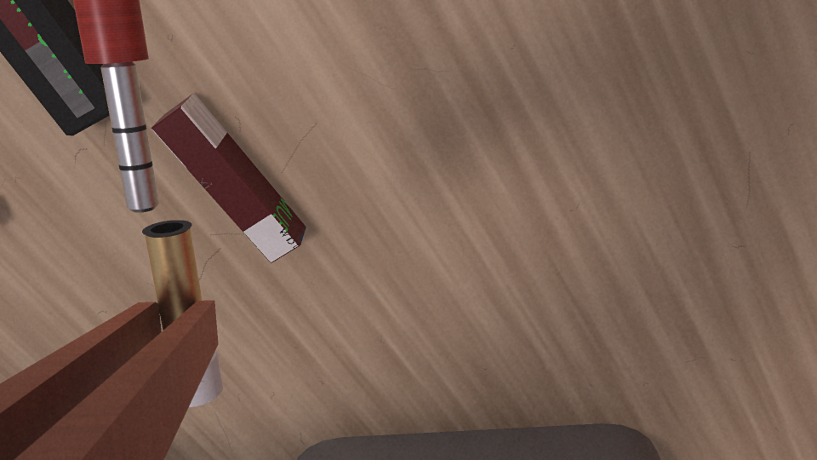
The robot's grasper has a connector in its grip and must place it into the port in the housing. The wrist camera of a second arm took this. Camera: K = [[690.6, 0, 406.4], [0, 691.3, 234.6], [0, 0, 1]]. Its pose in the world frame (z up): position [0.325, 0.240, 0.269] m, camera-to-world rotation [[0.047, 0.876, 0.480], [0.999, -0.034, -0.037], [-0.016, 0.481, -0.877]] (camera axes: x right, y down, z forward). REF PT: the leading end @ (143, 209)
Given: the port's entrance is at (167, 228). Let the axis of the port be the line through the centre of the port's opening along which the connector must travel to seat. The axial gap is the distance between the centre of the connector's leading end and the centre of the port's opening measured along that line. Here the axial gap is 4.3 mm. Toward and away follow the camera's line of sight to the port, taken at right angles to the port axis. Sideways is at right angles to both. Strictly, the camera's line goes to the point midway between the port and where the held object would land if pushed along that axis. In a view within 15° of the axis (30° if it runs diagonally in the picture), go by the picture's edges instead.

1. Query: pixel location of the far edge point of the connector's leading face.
(143, 206)
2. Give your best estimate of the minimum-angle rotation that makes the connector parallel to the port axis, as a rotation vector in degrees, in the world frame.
[0, 1, 0]
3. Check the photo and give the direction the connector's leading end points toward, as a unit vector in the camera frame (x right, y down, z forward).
[0.04, 0.94, 0.33]
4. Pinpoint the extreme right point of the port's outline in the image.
(183, 225)
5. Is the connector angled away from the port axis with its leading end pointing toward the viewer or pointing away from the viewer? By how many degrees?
Toward, 1°
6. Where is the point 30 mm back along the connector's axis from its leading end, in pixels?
(117, 60)
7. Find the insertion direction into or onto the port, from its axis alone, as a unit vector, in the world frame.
[0.99, 0.00, 0.14]
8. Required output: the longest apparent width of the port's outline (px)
33 px
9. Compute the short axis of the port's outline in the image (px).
10 px
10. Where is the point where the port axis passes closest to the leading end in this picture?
(163, 208)
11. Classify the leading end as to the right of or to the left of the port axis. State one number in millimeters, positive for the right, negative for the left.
-3.9
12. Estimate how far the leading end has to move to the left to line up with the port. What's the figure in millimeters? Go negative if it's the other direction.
-3.9
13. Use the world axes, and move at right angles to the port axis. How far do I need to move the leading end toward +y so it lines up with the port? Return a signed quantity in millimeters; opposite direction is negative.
4.2
